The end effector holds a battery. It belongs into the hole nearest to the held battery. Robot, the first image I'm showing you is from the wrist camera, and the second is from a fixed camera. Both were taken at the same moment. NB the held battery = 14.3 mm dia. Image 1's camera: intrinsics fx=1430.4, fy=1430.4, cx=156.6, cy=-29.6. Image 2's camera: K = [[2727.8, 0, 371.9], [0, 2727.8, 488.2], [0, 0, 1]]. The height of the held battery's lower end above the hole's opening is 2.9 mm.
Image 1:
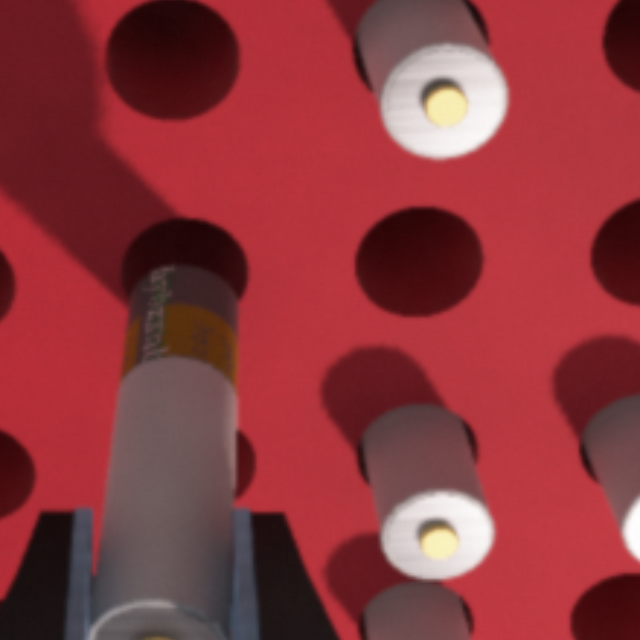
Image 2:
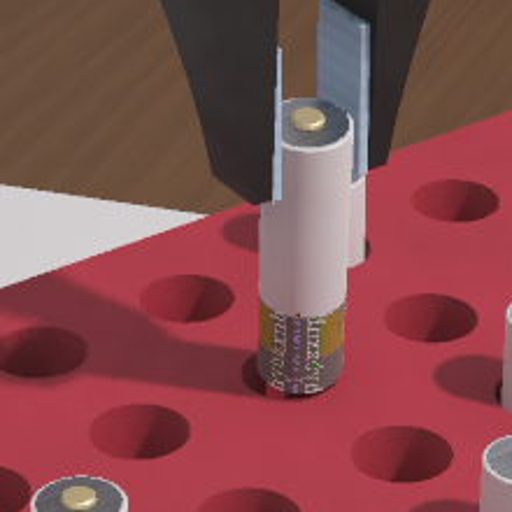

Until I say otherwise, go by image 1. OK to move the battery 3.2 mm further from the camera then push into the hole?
Not yet. That move goes the wrong way. Swing the battery's rear end 4 deg to the right and 8 deg nearer to the camera, pivoting on its tip. Shift the battery 3.2 mm nearer to the camera. Then slide it straight in.
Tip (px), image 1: (184, 307)
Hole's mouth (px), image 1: (184, 273)
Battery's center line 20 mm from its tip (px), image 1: (175, 423)
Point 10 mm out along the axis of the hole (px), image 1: (185, 317)
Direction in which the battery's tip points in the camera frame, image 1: [0.07, -0.47, 0.88]
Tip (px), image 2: (299, 367)
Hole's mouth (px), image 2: (289, 372)
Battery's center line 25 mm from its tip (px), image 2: (303, 249)
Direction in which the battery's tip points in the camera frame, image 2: [-0.04, 0.73, 0.68]
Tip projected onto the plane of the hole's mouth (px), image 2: (299, 381)
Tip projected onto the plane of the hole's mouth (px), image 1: (183, 294)
